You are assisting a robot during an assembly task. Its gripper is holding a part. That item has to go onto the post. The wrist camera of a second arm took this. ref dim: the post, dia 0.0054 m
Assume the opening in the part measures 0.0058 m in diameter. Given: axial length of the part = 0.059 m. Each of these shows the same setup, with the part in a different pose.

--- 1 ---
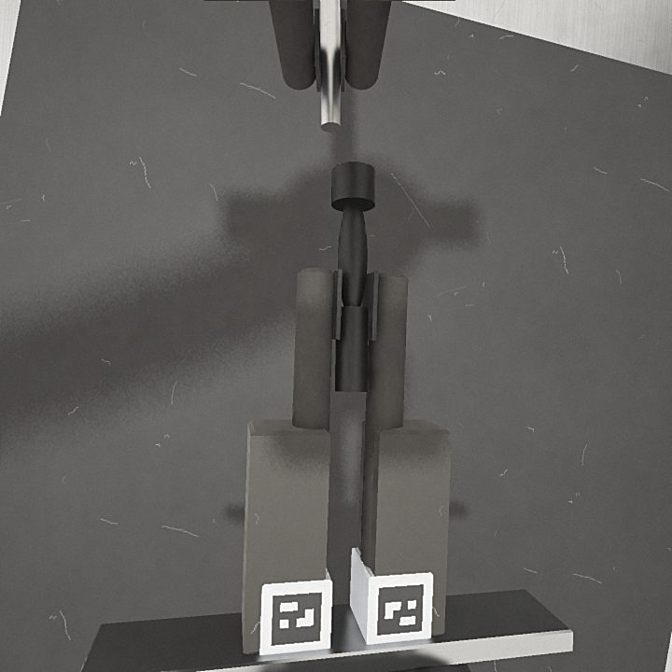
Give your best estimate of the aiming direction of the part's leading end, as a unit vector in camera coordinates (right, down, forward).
[0.01, -1.00, 0.09]

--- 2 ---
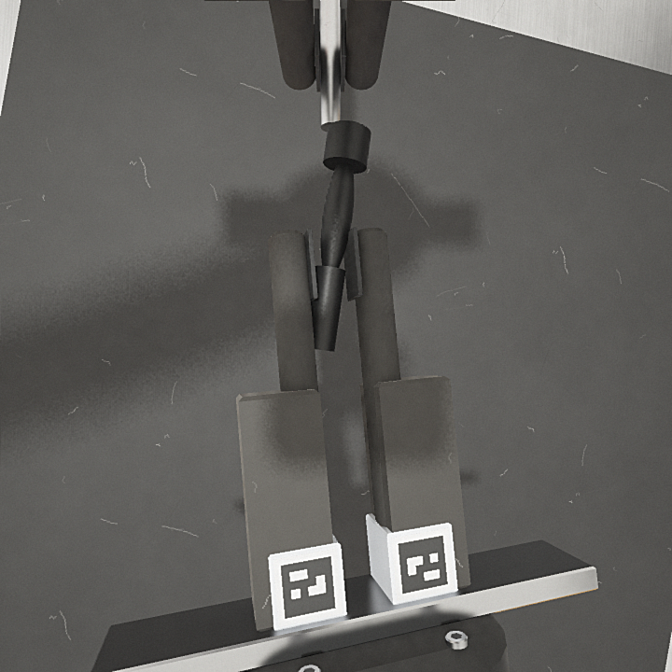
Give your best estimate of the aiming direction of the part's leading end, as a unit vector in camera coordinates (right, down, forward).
[0.14, -0.99, 0.02]
